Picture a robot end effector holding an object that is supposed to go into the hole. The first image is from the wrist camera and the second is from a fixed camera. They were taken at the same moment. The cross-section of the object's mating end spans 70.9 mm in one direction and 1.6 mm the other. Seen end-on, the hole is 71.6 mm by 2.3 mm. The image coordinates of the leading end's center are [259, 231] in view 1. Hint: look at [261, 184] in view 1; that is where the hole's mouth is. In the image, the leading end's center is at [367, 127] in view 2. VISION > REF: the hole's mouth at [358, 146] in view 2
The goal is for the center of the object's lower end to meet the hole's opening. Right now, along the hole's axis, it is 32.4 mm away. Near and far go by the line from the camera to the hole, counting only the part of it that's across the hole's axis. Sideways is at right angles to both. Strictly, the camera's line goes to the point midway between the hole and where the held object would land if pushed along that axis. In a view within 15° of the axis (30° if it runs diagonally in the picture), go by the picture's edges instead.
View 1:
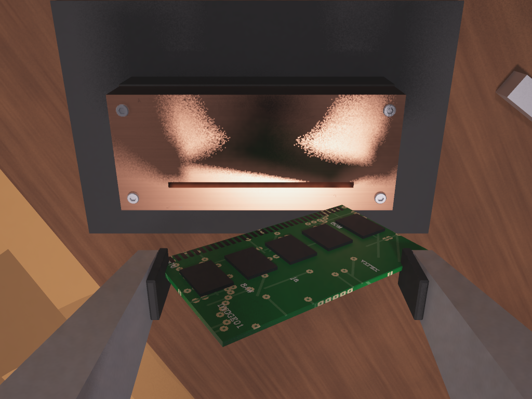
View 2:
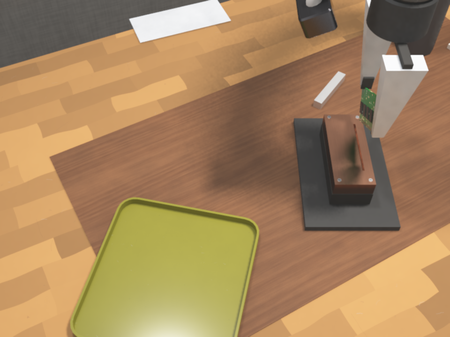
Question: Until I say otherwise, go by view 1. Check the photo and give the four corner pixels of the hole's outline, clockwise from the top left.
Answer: [169, 182], [352, 182], [351, 187], [170, 187]
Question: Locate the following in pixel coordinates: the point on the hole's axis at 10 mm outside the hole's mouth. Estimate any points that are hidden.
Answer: [260, 195]
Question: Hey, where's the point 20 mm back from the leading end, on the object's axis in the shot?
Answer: [295, 258]
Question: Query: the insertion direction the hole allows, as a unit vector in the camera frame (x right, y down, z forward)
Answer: [0.00, -0.40, 0.92]
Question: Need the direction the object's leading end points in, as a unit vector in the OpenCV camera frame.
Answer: [-0.55, -0.34, 0.76]
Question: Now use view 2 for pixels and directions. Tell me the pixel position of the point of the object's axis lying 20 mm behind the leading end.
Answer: [369, 110]
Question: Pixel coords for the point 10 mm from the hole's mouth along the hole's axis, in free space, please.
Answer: [360, 140]
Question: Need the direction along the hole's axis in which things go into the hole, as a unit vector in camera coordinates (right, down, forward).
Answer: [0.00, 0.62, 0.78]
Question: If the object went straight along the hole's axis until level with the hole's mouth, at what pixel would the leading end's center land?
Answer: [361, 146]
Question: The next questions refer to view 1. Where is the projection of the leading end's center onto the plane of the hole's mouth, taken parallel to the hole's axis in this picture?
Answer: [260, 192]
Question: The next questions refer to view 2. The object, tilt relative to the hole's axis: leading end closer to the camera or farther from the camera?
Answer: closer
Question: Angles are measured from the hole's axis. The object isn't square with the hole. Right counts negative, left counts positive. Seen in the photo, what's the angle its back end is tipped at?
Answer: 11°
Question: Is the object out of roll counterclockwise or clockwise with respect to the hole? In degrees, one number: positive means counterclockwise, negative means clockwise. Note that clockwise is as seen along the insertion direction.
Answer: 0
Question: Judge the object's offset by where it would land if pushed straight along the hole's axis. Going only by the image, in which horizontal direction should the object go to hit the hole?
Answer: Leftward
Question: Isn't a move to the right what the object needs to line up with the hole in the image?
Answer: No
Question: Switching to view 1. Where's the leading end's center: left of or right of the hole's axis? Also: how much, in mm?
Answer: 0.2 mm left
